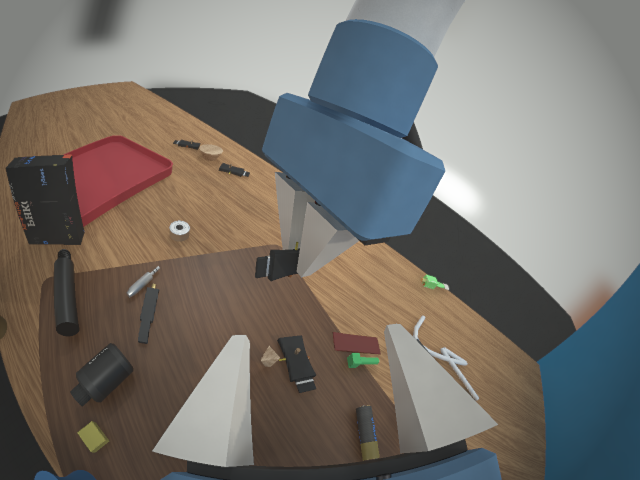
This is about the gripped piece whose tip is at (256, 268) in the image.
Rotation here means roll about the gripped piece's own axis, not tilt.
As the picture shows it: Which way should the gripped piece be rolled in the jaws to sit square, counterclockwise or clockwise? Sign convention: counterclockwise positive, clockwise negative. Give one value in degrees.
-15
